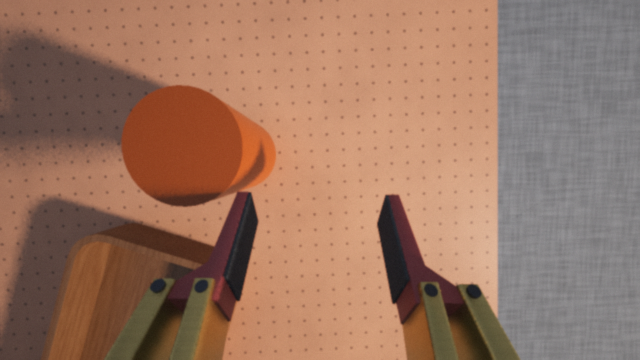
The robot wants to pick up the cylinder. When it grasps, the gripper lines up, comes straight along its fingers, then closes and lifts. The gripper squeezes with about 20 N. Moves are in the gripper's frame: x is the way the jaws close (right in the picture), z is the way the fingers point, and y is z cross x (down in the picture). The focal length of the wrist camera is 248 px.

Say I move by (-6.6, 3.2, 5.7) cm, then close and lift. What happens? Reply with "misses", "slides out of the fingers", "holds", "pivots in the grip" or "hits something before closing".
holds

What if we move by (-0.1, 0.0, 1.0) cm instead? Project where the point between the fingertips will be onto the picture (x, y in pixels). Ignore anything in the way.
(316, 194)

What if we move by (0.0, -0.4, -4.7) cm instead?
(316, 297)
